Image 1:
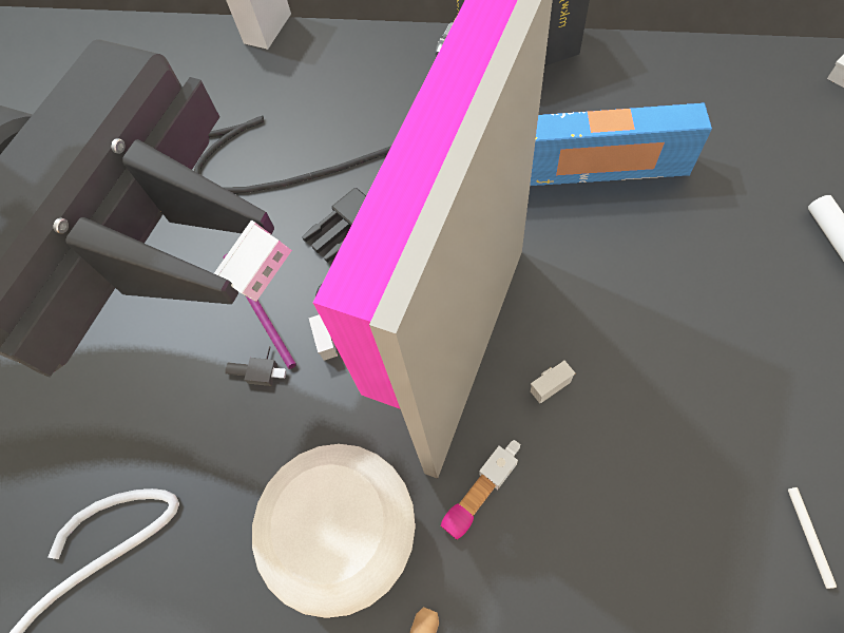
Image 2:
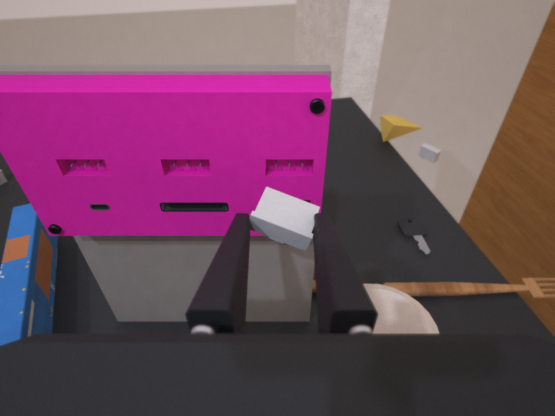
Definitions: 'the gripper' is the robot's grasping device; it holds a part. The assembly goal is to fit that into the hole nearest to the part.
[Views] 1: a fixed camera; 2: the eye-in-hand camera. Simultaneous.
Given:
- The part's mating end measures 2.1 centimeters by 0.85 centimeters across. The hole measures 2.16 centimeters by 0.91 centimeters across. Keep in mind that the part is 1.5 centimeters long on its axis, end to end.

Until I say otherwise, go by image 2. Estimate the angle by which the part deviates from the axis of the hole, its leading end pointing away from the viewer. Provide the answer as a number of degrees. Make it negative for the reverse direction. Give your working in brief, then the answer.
Leading end at (290, 202)
10 mm back along its center line: (282, 223)
If it were straight, that would be at (291, 221)
The difference has a component of 3.2 px away from the viewer
At about 2.05 px/mm, that's 3.2 / 2.05 = 1.6 mm
Its rear end leans asin(1.6 / 10) = 9° that way, so its leading end points toward the viewer
Answer: -9
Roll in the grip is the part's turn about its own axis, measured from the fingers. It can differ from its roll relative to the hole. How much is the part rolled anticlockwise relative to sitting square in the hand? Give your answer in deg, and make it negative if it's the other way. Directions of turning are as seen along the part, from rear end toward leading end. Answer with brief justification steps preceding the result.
Across its leading end, its midline runs from (264, 192) to (317, 212)
Square in the fingers, that would run from (264, 196) to (318, 209)
So it's rolled about 12° clockwise
Answer: -12
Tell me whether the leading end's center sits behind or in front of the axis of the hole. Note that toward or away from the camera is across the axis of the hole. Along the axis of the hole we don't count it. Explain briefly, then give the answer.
Image 2: leading end at (290, 202), hole at (289, 167)
Image 1: leading end at (267, 271), hole at (359, 309)
Let g be the gap along the axis, d the offset away from image 2's camera, and s the offset to the right in image 2
s ≈ 0.2 mm
In image 2 it looks 13.0 mm out along the axis: 0.57 g + 0.82 d = 13.0
In image 1 it looks 32.5 mm out along the axis: 0.95 g - 0.29 d + 0.12 s = 32.5
Solving: g = 32.2 mm, d = -6.5 mm
Answer: In front
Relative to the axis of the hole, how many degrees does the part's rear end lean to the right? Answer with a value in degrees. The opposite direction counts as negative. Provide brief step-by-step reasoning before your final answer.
Leading end at (290, 202)
10 mm back along its center line: (282, 223)
If it were straight, that would be at (291, 221)
The difference has a component of 8.7 px to the left
At about 2.81 px/mm, that's 8.7 / 2.81 = 3.1 mm
Its rear end leans asin(3.1 / 10) = 18° that way, so its leading end points to the right
Answer: -18
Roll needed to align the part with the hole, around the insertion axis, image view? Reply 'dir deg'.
ccw 13
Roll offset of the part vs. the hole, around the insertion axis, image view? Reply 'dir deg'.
cw 13
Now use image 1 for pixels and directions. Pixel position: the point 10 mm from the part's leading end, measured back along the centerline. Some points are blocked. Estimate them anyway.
(248, 258)
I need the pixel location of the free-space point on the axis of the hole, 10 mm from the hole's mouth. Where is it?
(331, 300)
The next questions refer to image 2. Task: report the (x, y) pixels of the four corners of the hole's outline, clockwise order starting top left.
(265, 159), (313, 159), (312, 176), (265, 176)
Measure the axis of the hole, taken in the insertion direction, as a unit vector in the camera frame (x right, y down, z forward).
[0.00, -0.65, 0.76]
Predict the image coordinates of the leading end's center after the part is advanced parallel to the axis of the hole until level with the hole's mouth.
(289, 155)
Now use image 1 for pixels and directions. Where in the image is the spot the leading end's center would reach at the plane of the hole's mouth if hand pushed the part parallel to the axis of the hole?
(355, 300)
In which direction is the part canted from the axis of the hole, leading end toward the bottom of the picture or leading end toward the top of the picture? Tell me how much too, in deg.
Down, 13°
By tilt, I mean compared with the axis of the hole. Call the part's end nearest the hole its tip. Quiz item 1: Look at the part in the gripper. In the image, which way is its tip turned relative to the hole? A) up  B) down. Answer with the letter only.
B
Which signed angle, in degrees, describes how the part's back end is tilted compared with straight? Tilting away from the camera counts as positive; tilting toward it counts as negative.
+16°
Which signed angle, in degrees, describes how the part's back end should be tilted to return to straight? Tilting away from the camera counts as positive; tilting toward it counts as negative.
-16°
